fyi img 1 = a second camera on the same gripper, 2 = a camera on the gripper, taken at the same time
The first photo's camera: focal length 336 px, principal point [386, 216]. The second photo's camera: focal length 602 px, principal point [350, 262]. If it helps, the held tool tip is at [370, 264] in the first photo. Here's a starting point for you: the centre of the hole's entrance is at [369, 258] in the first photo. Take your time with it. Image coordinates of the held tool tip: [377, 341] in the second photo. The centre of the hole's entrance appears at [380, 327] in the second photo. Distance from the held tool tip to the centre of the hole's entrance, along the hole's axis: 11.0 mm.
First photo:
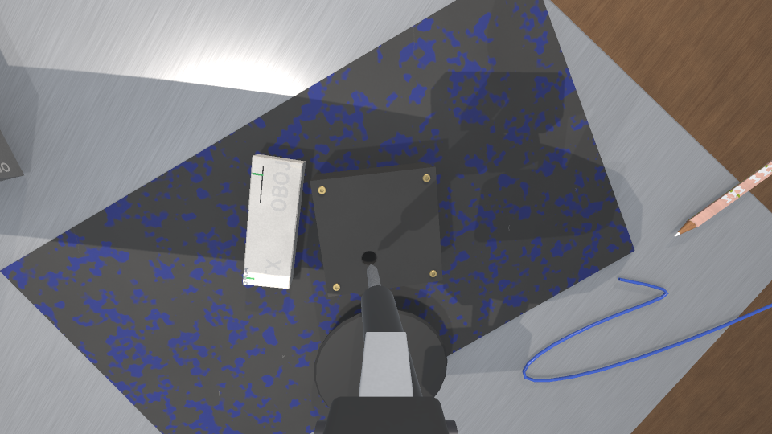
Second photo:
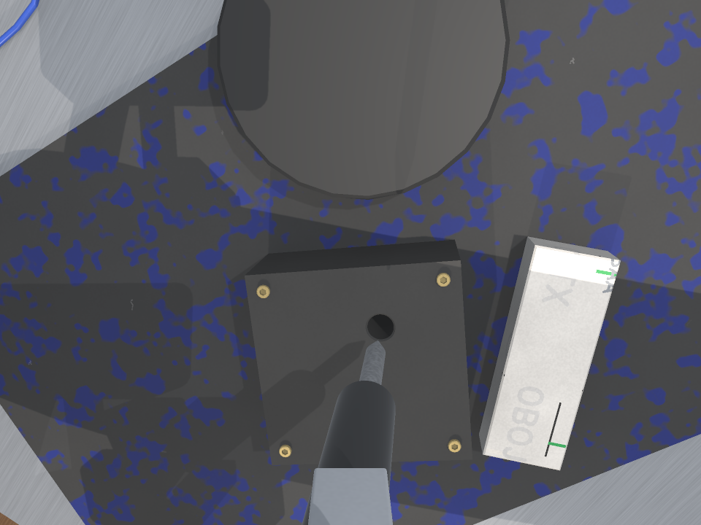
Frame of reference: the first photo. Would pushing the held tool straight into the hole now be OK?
Yes. It's lined up and straight, so guide it straight in.
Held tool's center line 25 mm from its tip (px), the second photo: [371, 378]
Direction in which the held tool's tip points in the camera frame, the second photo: [0.11, -0.25, 0.96]
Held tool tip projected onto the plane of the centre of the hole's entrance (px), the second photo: [379, 329]
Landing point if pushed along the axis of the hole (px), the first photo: [369, 257]
